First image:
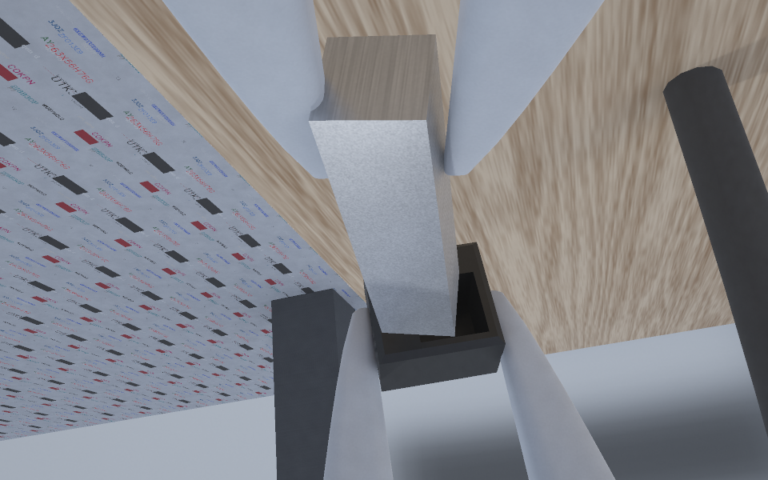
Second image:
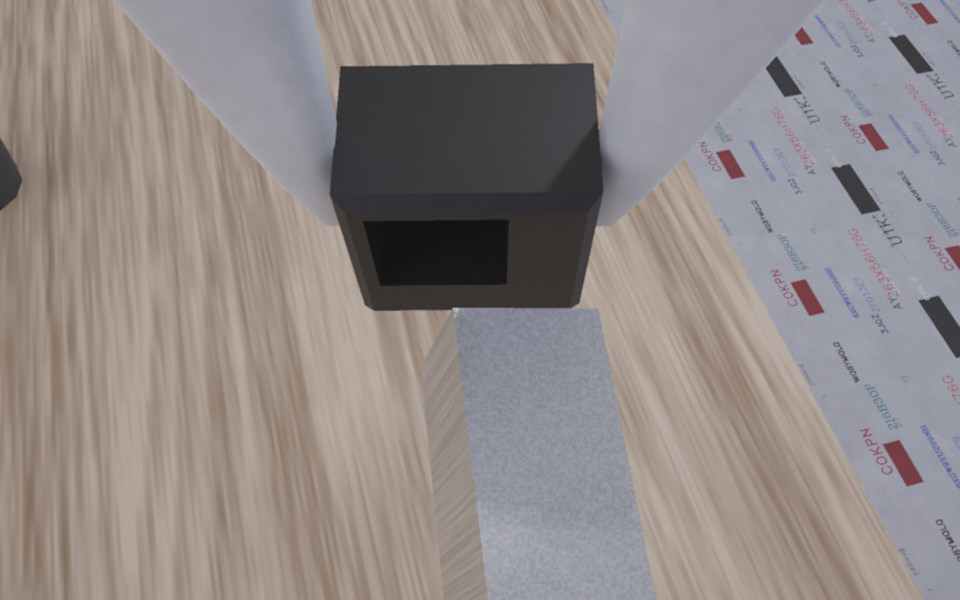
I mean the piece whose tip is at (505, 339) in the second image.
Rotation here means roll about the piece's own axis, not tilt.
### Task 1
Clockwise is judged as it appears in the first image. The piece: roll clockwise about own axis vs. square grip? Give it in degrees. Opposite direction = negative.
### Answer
7

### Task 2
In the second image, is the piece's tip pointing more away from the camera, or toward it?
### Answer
Away

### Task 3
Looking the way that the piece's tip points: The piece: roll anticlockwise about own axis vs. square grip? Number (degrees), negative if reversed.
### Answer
-7
